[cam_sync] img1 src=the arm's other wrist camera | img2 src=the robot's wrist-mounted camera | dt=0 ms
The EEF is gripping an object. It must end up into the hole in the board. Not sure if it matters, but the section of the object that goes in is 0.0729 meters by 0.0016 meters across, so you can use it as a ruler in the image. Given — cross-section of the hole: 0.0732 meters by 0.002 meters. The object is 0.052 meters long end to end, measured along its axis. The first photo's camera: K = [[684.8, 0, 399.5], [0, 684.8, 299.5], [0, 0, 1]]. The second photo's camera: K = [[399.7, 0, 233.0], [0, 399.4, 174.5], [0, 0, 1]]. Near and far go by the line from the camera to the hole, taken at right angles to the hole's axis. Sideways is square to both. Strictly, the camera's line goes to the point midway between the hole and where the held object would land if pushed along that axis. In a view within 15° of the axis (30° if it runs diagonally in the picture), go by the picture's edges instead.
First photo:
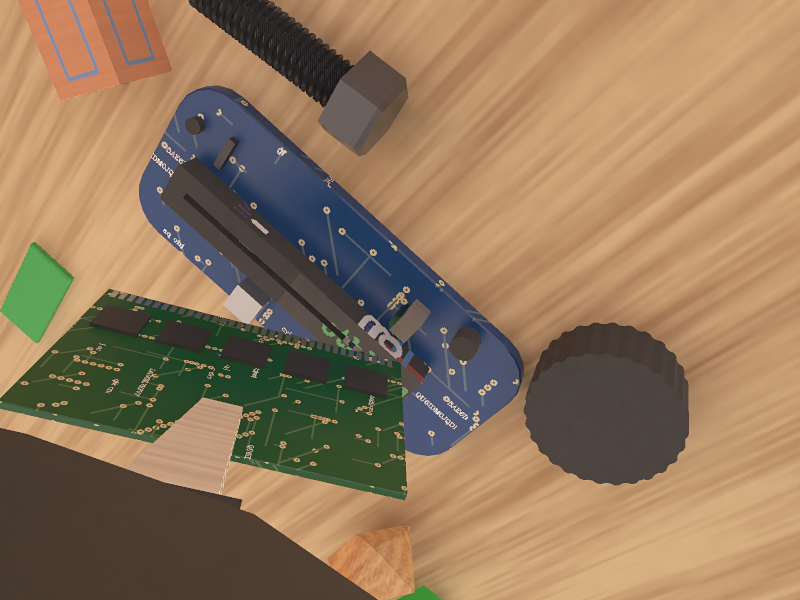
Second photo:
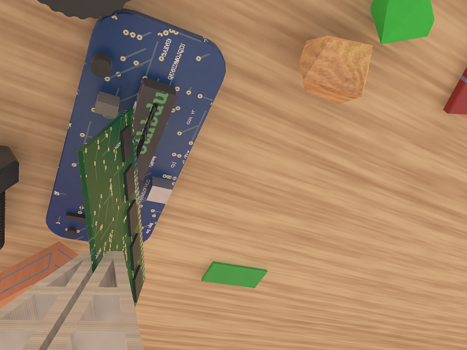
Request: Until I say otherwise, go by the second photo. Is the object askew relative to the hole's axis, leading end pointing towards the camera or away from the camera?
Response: Away
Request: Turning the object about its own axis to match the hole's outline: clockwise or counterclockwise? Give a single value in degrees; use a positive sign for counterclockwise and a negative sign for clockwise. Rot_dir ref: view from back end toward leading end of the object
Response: -22
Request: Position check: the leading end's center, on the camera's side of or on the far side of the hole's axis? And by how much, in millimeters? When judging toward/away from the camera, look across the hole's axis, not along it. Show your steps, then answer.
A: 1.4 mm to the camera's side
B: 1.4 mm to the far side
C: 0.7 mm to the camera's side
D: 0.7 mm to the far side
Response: The second photo: leading end at (137, 199), hole at (128, 175)
The first photo: leading end at (258, 329), hole at (289, 289)
Let g be the gap along the axis, d the offset away from the second photo's camera, and s the offset to the right in the second photo
s ≈ 3.7 mm
In the second photo it looks 9.3 mm out along the axis: 0.64 g + 0.77 d - 0.01 s = 9.3
In the first photo it looks 2.1 mm across the axis (down is positive): -0.92 d + 0.39 s = 2.1
Solving: g = 15.4 mm, d = -0.7 mm
So: C
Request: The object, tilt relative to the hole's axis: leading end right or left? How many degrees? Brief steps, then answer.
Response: Leading end at (137, 199)
30 mm back along its center line: (117, 237)
If it were straight, that would be at (137, 260)
The difference has a component of 20.7 px left
At about 3.13 px/mm, that's 20.7 / 3.13 = 6.6 mm
Its back end leans asin(6.6 / 30) = 13° that way, so its leading end points right
So: Right, 13°
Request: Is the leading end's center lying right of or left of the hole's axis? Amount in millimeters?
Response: Right, 3.7 mm
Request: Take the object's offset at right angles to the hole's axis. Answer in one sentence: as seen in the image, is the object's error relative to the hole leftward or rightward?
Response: Its error is rightward.
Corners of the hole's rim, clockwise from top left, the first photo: (189, 195), (391, 377), (387, 381), (186, 200)
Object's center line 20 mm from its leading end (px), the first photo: (243, 367)
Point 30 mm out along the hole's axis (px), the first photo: (226, 346)
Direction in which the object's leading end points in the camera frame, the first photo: [-0.02, -0.39, 0.92]
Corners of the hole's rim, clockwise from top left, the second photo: (152, 105), (157, 106), (109, 232), (105, 231)
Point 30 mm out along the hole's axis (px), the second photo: (127, 228)
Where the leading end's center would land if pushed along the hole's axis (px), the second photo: (137, 174)
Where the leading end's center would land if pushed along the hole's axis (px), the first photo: (288, 301)
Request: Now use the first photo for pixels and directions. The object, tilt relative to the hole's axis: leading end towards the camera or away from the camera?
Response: Away
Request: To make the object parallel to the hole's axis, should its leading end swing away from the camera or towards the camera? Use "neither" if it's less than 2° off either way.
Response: Towards
